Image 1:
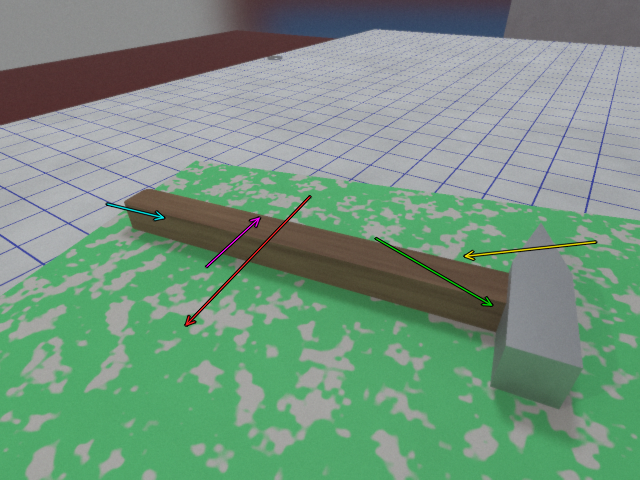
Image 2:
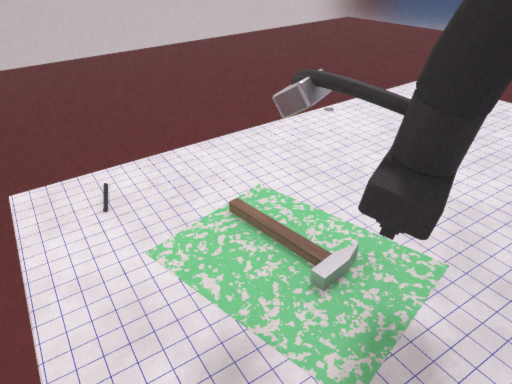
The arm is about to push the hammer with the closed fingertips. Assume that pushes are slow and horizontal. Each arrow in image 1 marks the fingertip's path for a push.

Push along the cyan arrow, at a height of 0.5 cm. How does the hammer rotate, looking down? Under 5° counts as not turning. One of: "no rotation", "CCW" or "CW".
no rotation

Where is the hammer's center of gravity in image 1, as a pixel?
(493, 299)
